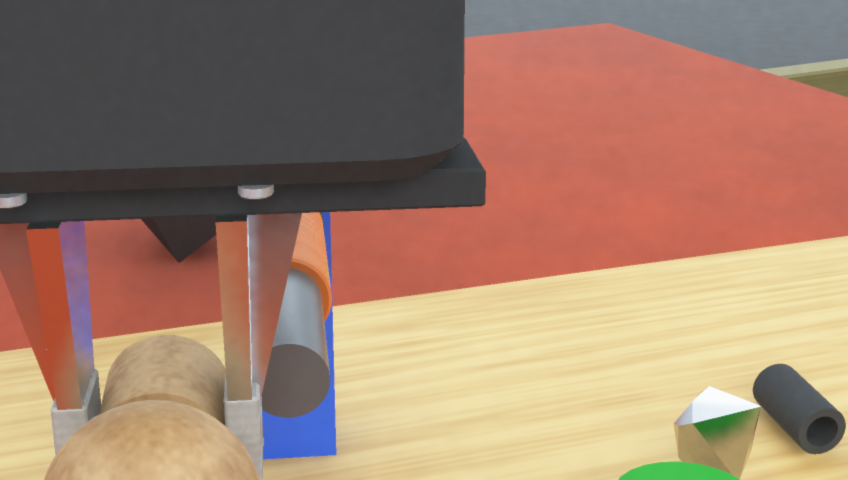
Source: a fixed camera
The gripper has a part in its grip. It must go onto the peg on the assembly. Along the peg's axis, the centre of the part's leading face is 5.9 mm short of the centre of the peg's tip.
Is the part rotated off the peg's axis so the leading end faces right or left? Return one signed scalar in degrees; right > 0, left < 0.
0
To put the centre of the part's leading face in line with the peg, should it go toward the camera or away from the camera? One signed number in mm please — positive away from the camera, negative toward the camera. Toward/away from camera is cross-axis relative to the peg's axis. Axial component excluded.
0.9
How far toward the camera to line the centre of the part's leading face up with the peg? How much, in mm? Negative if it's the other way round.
-0.9
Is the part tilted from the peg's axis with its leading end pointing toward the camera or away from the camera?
toward
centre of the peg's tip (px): (288, 381)
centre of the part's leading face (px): (168, 387)
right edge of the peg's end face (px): (330, 382)
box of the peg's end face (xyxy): [247, 344, 330, 417]
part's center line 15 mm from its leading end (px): (162, 435)
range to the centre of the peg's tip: 22.8 cm
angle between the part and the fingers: 95°
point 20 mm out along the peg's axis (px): (291, 437)
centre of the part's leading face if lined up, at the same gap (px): (289, 396)
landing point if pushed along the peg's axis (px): (170, 372)
